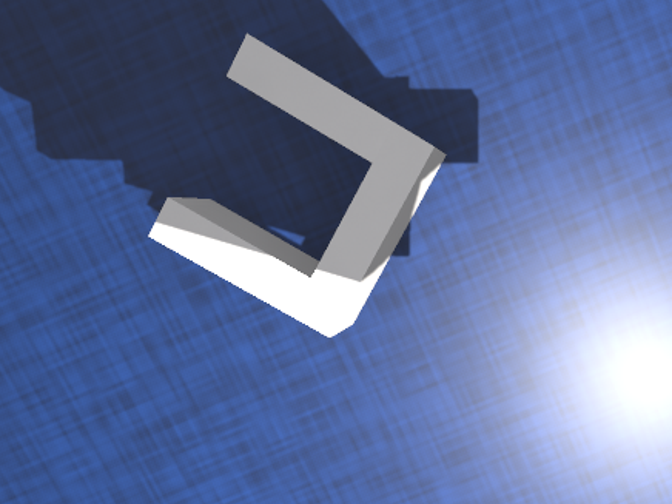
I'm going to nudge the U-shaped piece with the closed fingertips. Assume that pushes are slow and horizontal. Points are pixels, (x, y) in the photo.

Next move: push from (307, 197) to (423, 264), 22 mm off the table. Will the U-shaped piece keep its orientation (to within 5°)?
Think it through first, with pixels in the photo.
In the photo, it goes mostly right.
The center of mass is at (321, 202).
The push's line passes through the center of mass.
Pushing right, through the center of mass, slides it with almost no turn.
Answer: Yes
